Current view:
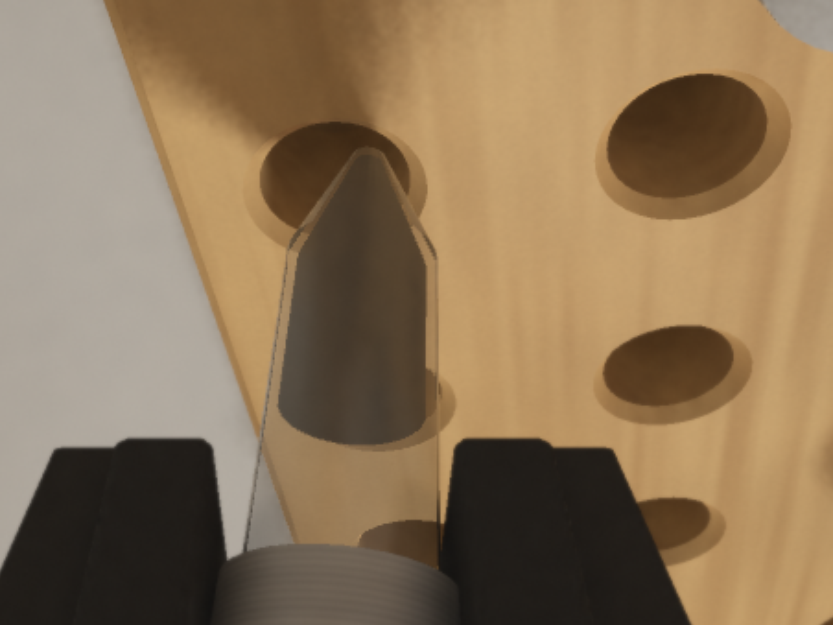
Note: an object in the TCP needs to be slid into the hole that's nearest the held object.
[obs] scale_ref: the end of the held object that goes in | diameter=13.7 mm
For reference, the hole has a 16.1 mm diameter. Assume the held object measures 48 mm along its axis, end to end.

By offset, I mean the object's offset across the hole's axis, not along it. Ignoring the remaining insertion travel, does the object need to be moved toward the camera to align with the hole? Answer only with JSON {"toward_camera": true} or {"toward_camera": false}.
{"toward_camera": false}
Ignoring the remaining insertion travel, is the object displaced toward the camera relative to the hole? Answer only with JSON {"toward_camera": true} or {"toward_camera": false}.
{"toward_camera": true}
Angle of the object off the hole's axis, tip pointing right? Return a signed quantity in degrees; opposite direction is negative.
5
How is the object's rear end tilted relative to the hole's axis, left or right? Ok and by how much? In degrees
5° left
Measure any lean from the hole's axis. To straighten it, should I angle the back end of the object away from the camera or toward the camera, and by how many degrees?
Toward the camera, 9 degrees
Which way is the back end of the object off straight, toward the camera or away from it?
Away from the camera, by 9°.
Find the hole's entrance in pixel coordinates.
(335, 192)
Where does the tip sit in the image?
(368, 158)
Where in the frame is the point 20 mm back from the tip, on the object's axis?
(356, 337)
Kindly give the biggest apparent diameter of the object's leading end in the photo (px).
34
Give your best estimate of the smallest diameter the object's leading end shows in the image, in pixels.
23
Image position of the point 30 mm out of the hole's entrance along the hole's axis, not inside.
(335, 455)
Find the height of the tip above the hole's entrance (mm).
1.0
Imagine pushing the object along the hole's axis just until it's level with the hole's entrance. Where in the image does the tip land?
(368, 152)
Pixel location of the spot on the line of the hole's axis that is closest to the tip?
(335, 198)
